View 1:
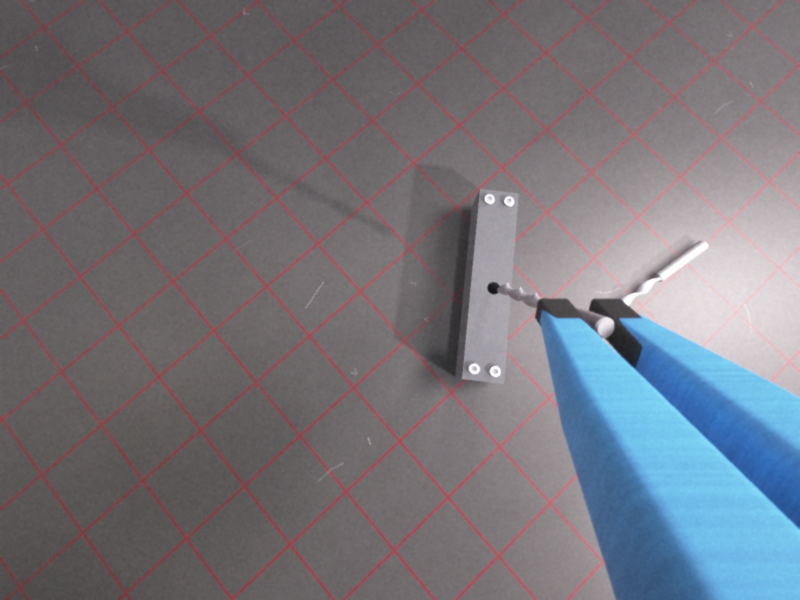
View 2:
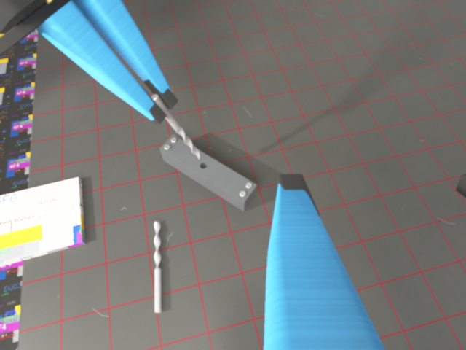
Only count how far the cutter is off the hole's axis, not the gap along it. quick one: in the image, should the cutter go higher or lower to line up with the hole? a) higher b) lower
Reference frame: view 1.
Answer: a
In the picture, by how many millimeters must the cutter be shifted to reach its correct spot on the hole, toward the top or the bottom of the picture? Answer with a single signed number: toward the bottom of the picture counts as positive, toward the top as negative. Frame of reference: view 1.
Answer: -2.5 mm
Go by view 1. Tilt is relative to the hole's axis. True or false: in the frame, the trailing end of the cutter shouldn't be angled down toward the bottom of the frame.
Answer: True
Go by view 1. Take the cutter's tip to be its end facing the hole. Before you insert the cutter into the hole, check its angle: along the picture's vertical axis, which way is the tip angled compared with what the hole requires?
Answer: Up
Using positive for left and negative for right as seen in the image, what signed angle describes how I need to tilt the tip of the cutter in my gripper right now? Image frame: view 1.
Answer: -5.7°
